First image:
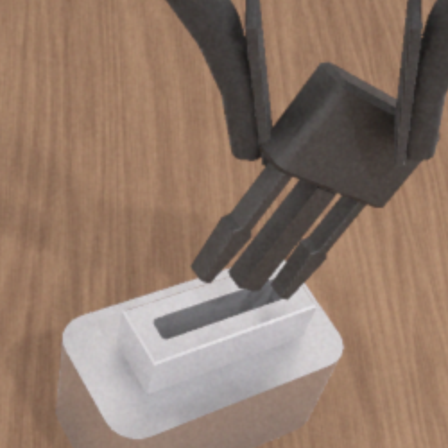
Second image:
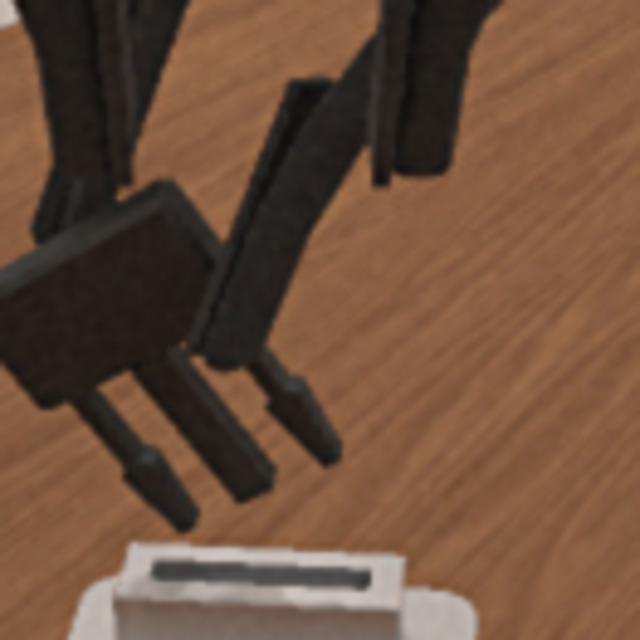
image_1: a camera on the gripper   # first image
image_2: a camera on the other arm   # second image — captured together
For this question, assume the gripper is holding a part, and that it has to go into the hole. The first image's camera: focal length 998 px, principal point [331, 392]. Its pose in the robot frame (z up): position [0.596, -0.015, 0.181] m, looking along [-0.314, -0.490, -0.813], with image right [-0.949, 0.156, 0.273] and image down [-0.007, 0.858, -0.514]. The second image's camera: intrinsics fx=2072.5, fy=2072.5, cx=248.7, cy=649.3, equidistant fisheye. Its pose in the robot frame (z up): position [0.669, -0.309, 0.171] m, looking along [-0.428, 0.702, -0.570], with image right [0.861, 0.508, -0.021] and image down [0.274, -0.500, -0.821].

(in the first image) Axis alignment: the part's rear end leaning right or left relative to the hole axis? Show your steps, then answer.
Leading end at [241, 283]
30 mm back along its center line: [346, 151]
If it were straight, that would be at [281, 165]
The difference has a component of 60.1 px right
At about 6.3 px/mm, that's 60.1 / 6.3 = 9.5 mm
Its rear end leans asin(9.5 / 30) = 18° that way, so its leading end points left
Answer: Right
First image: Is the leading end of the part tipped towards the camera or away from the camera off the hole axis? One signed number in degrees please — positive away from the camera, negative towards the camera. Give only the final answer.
-28
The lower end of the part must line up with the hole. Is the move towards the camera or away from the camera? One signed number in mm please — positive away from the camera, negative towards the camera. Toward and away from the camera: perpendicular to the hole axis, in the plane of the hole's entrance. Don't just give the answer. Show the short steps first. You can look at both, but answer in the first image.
The first image: leading end at [241, 283], hole at [223, 307]
The second image: leading end at [260, 489], hole at [260, 574]
Let g be the gap along the axis, d the offset away from the first image's camera, and s the offset to the right in the first image
s ≈ 1.9 mm
In the first image it looks 5.1 mm out along the axis: 0.61 g + 0.79 d - 0.01 s = 5.1
In the second image it looks 10.4 mm out along the axis: 0.84 g - 0.34 d + 0.42 s = 10.4
Solving: g = 10.7 mm, d = -1.8 mm
Answer: +1.8
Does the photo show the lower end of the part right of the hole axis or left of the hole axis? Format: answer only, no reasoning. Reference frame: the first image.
Right
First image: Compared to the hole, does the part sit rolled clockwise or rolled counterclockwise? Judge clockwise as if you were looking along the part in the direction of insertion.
Clockwise
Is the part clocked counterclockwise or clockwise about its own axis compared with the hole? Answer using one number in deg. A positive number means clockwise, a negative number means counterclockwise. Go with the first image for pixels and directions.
+3
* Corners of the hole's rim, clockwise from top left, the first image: [150, 319], [278, 277], [291, 296], [163, 340]
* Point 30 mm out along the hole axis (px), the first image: [257, 200]
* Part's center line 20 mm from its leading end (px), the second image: [165, 372]
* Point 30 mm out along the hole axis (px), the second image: [255, 358]
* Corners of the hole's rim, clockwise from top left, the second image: [154, 558], [372, 569], [369, 590], [147, 579]
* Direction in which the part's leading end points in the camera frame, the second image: [0.56, 0.66, 0.50]
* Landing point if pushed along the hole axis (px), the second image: [261, 563]
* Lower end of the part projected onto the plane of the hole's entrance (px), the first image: [230, 318]
